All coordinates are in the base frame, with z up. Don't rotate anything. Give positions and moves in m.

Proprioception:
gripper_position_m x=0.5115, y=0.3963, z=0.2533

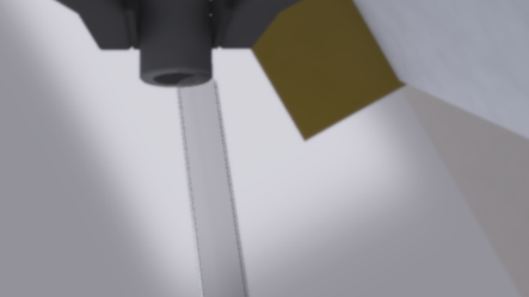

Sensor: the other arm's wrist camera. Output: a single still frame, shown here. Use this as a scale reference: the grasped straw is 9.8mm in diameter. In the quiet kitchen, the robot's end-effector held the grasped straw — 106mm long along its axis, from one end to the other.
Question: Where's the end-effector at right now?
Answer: x=0.5115, y=0.3963, z=0.2533
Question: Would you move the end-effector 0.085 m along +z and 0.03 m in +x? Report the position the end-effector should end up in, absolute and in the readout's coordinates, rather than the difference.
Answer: x=0.5415, y=0.3963, z=0.3383
